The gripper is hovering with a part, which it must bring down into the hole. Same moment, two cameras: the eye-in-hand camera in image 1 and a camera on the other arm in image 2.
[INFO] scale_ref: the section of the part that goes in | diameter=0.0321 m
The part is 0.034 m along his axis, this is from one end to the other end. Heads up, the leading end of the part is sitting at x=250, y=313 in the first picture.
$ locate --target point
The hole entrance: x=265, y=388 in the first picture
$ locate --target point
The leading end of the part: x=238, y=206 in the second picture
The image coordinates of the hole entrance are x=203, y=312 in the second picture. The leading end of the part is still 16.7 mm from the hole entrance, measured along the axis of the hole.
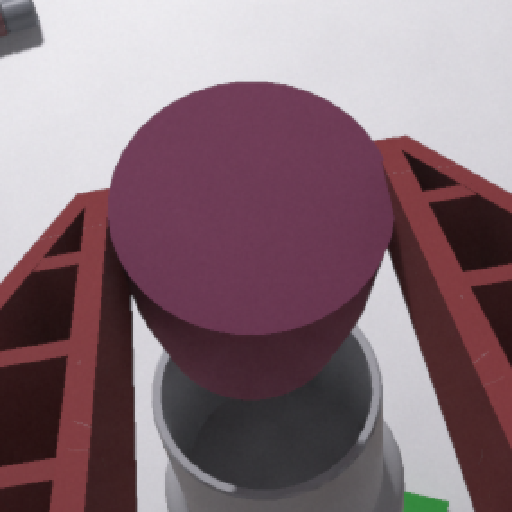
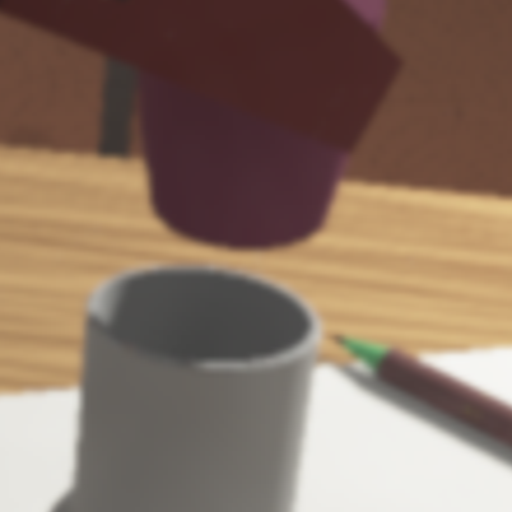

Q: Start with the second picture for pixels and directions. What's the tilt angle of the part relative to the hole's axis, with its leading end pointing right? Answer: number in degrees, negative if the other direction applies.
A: 1
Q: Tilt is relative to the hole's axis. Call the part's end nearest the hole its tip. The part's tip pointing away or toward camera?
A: away
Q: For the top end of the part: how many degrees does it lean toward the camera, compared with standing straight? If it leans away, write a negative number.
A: +6°
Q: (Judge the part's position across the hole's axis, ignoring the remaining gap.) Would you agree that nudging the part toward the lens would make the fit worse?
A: No
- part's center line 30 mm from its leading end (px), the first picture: x=250, y=217
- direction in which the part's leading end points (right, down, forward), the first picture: [0.05, 0.40, 0.91]
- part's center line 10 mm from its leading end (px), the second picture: x=244, y=146
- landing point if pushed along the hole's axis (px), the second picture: x=227, y=306
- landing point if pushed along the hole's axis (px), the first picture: x=260, y=361
